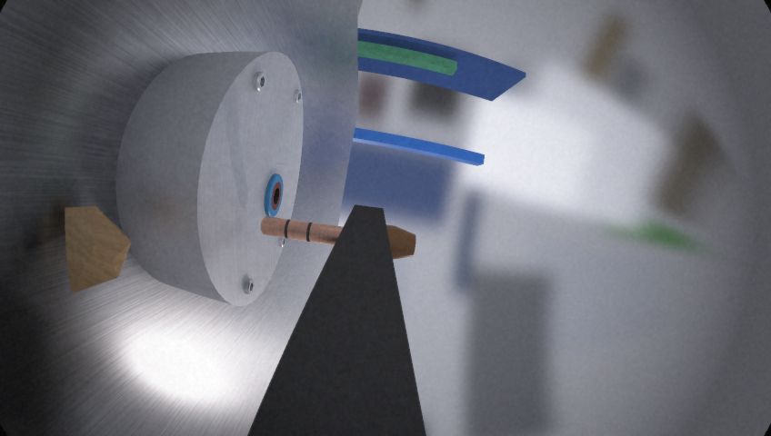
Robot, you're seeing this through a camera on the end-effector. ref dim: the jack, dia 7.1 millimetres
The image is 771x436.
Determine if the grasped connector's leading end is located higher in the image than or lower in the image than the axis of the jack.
lower

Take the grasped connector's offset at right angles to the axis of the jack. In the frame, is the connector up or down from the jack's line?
It's down from the line in the frame.

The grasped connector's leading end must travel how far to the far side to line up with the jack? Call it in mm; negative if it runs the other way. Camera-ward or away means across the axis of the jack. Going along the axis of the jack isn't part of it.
20.0

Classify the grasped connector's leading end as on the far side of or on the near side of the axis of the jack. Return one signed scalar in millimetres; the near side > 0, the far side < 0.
20.0

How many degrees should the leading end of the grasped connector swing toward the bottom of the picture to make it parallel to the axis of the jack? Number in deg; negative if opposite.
-2
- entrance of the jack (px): [276, 196]
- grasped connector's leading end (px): [263, 225]
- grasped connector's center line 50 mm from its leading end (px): [409, 244]
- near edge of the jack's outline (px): [273, 195]
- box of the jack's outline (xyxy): [273, 187, 279, 204]
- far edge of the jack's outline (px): [278, 196]
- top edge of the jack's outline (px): [277, 187]
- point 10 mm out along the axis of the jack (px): [299, 199]
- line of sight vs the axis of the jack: 72°
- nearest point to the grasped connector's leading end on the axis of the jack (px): [283, 197]
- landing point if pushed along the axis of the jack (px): [254, 223]
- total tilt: 3°
